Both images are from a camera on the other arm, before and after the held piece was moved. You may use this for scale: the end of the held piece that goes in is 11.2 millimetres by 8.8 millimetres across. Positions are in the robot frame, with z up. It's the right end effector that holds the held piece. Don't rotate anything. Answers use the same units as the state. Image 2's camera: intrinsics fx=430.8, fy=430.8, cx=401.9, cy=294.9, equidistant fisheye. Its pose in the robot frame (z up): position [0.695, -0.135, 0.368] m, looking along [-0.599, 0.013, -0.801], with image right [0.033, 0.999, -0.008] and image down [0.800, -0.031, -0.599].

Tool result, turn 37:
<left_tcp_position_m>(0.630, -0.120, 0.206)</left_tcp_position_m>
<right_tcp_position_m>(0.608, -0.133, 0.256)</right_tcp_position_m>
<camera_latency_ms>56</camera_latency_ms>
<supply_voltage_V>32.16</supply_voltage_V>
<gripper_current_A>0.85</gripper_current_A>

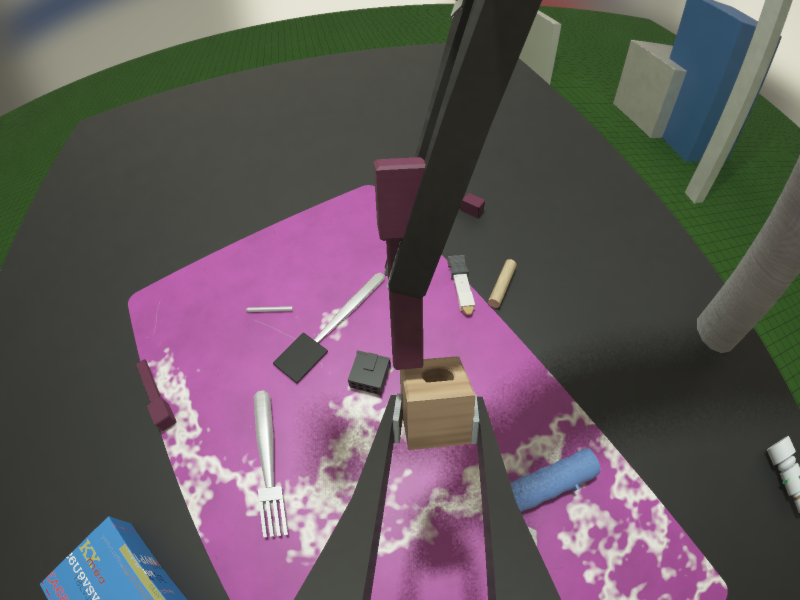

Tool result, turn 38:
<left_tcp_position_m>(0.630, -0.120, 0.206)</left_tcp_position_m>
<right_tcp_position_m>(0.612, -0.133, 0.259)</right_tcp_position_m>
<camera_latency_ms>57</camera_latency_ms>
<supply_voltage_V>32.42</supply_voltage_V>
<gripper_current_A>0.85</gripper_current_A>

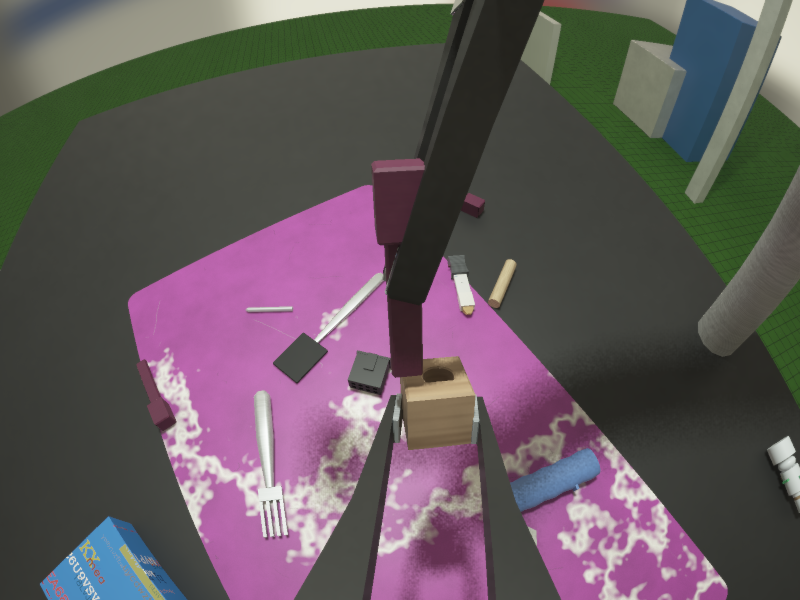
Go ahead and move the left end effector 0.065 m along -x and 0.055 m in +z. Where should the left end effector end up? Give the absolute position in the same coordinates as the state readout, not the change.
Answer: (0.565, -0.120, 0.261)
